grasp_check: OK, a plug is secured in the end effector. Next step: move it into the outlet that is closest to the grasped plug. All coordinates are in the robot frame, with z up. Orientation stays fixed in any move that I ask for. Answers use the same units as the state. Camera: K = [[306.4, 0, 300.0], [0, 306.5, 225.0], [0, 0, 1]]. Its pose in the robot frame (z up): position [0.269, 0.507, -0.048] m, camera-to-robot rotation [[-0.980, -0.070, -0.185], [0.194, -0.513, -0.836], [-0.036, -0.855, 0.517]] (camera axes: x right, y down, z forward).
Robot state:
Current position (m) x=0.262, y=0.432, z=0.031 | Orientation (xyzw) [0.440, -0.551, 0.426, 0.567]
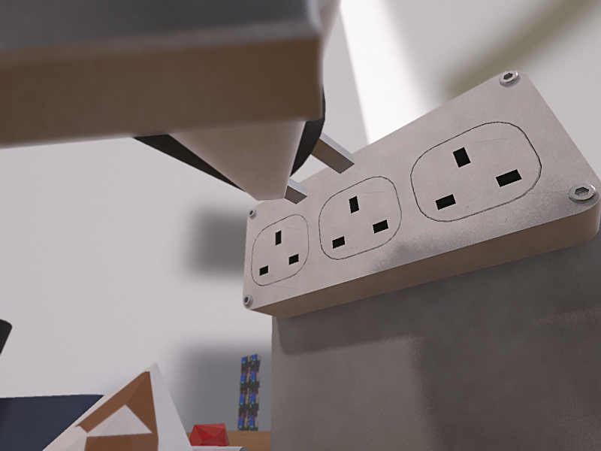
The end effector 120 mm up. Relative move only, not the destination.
x=0.000, y=0.000, z=0.120
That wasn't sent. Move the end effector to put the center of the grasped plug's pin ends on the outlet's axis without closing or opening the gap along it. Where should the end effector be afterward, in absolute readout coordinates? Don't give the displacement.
x=0.268, y=0.425, z=0.030
